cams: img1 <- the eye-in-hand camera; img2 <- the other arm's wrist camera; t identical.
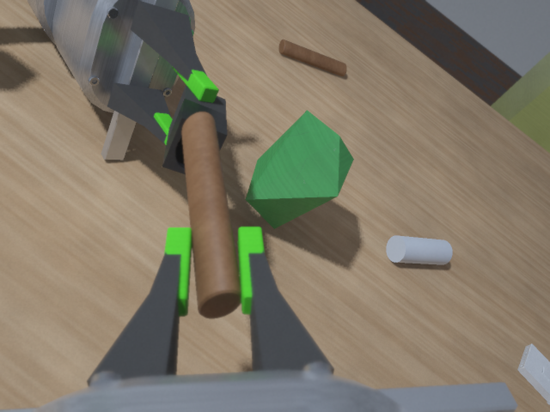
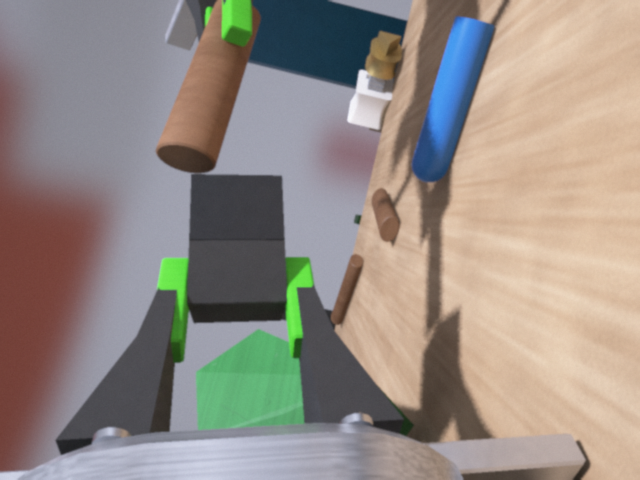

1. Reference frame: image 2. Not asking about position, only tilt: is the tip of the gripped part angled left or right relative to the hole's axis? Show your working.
Tip at [185, 159]
50 mm back along its center line: [225, 45]
If it were straight, that would be at [191, 15]
The difference has a component of 35.2 px right
At about 3.32 px/mm, that's 35.2 / 3.32 = 10.6 mm
Its tail end leans asin(10.6 / 50) = 12° that way, so its tip points left
Final answer: Left
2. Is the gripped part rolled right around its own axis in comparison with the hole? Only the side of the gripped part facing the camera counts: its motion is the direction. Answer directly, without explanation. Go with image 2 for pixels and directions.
Yes
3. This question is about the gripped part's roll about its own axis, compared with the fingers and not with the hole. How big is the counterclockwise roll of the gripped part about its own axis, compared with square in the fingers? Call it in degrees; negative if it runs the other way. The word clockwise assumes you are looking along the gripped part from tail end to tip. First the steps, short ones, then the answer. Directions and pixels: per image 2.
Across its tip, its midline runs from [157, 153] to [213, 165]
Square in the fingers, that would run from [158, 147] to [211, 171]
So it's rolled about 19° clockwise
Final answer: -19
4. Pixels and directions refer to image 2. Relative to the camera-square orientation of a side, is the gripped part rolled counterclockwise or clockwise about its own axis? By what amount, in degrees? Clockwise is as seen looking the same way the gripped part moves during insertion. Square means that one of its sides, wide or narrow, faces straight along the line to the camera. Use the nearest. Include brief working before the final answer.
Across its tip, its midline runs from [157, 153] to [213, 165]
Square to the camera, that would run from [157, 149] to [212, 169]
So it's rolled about 12° clockwise
Final answer: Clockwise, 12°
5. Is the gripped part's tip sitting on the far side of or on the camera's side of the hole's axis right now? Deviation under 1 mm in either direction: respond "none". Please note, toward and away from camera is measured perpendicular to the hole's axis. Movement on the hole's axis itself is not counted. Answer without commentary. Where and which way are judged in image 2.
Camera's side
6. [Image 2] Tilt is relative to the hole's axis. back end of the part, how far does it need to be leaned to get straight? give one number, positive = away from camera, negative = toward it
-11°
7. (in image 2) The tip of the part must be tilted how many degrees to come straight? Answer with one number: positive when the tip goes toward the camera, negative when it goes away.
-11°
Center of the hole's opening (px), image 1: [194, 151]
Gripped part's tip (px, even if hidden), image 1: [198, 128]
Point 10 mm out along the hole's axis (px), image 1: [193, 164]
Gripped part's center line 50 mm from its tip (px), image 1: [213, 246]
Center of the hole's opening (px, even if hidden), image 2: [237, 191]
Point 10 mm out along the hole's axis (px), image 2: [237, 159]
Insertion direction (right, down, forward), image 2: [0.06, 0.92, -0.38]
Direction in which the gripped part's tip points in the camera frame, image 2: [-0.11, 0.81, -0.57]
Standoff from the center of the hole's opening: 7.6 mm
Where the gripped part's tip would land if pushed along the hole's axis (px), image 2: [184, 185]
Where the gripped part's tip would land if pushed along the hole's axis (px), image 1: [199, 118]
